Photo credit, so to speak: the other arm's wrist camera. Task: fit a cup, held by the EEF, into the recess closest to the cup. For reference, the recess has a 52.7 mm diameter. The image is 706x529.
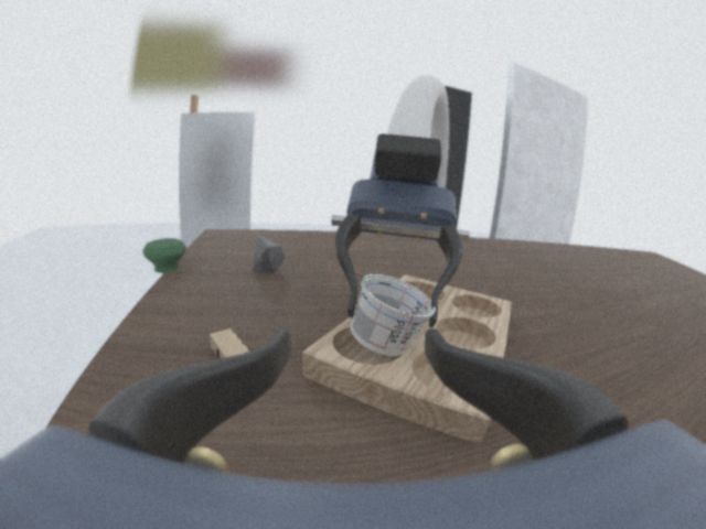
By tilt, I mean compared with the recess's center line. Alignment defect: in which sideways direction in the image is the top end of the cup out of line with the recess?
Right

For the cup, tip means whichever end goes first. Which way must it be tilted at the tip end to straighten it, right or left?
right

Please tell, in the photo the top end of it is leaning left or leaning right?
right

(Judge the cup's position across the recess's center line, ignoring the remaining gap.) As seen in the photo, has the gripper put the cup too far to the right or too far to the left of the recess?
It has put it too far to the right.

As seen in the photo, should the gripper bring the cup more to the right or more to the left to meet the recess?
It should bring it more to the left.

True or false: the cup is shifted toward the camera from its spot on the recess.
False
